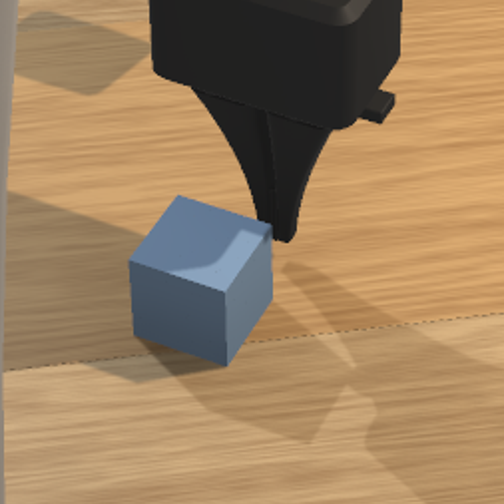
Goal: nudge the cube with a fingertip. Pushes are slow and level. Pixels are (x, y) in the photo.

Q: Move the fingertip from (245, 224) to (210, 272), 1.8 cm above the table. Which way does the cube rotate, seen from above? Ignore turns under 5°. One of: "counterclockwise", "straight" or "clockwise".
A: straight
